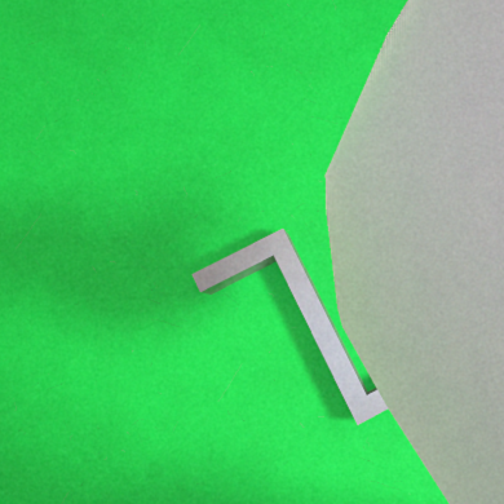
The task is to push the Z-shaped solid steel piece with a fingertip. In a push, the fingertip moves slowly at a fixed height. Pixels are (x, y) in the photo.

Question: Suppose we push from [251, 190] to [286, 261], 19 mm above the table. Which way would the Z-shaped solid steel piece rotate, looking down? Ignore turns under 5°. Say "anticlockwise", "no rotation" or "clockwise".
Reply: no rotation
